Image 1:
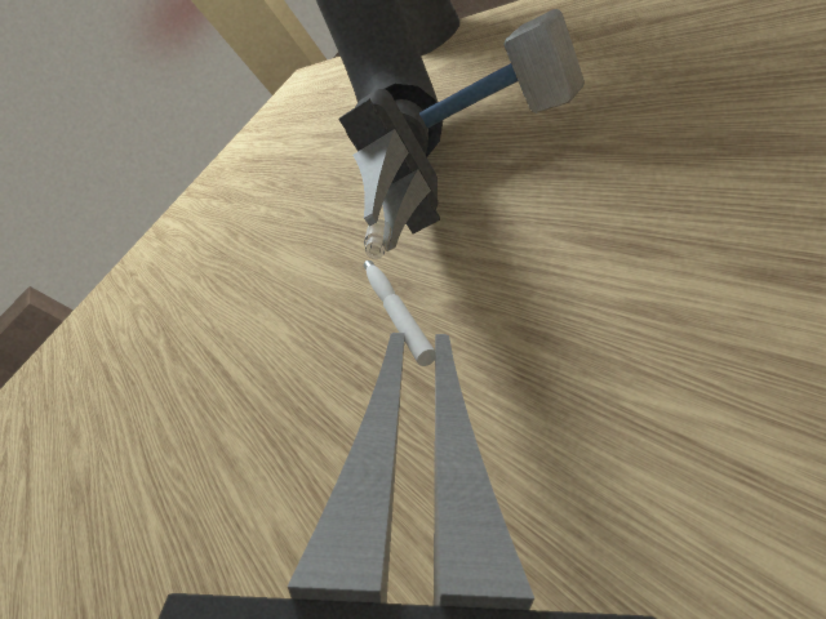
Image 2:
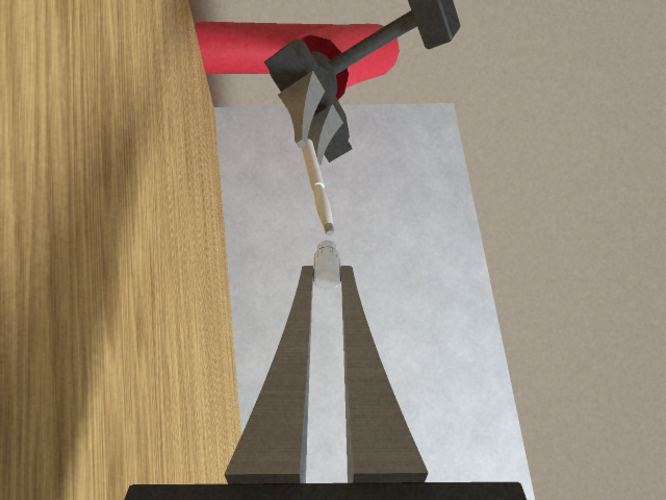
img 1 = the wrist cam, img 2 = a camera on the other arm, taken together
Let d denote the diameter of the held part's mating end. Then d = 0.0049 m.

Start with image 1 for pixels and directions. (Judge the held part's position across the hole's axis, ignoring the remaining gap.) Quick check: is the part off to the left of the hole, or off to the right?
It's off to the left.
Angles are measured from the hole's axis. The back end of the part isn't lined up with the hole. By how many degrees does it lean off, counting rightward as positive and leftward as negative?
+23°
